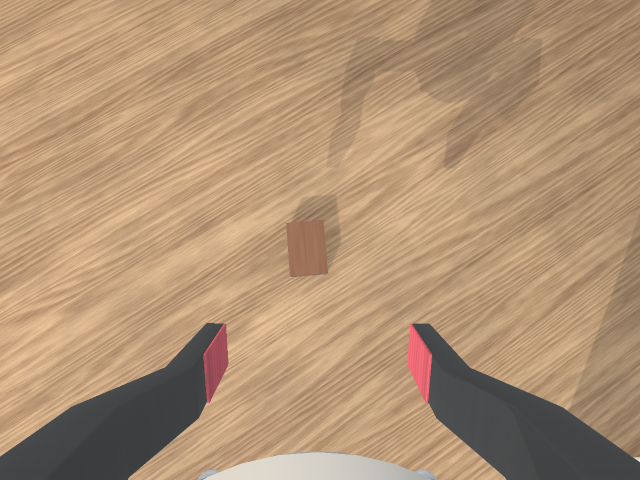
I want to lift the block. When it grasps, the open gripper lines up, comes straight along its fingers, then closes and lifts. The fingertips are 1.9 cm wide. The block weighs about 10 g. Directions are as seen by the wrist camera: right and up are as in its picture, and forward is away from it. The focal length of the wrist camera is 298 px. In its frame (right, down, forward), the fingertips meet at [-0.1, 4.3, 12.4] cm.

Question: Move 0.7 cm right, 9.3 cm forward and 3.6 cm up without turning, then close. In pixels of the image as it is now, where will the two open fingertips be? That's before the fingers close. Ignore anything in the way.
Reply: [276, 250] and [379, 250]

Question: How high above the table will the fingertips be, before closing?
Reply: 0.6 cm

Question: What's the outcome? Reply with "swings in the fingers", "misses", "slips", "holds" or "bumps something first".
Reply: holds

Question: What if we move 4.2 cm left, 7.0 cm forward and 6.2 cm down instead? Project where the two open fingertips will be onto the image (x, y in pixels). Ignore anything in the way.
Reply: [195, 401] and [311, 401]
